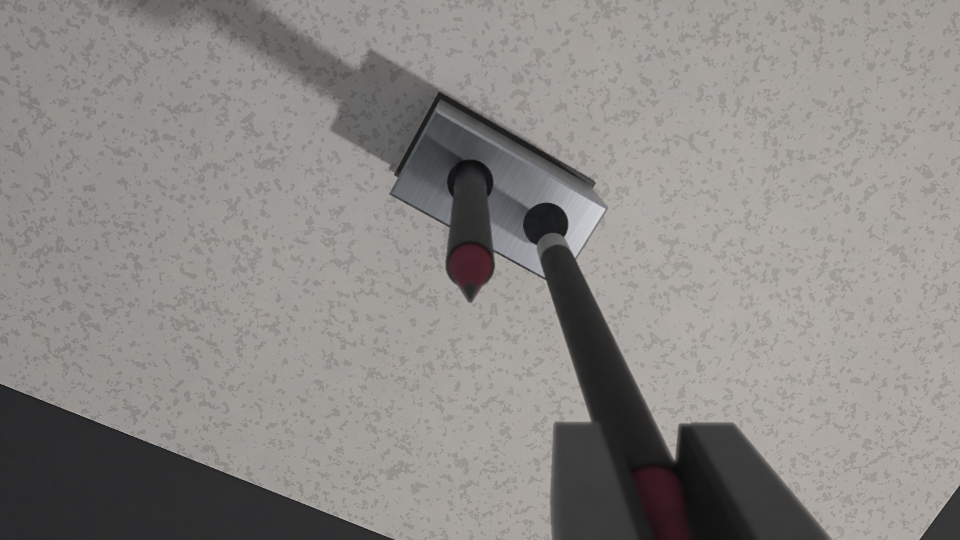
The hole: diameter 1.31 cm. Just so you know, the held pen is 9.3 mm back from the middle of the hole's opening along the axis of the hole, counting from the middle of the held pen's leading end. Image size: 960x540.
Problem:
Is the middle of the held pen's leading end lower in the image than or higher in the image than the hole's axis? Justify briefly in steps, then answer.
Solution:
Leading end at (552, 247), hole at (545, 224)
Gap along the axis ≈ 9.3 mm
Pushed straight in, it lands at (548, 239)
Its miss has a component of 14.3 px toward the bottom of the picture
Scale that way ≈ 3.39 px/mm
Offset = 14.3 / 3.39 = 4.2 mm
Final answer: Lower
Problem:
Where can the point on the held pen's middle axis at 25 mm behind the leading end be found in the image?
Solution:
(562, 273)
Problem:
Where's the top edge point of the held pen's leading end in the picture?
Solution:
(552, 235)
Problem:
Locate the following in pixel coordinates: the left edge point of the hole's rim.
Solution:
(523, 225)
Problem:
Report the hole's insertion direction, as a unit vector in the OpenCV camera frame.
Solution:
[-0.01, -0.29, 0.96]
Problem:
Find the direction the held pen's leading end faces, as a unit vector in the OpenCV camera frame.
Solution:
[-0.01, -0.29, 0.96]
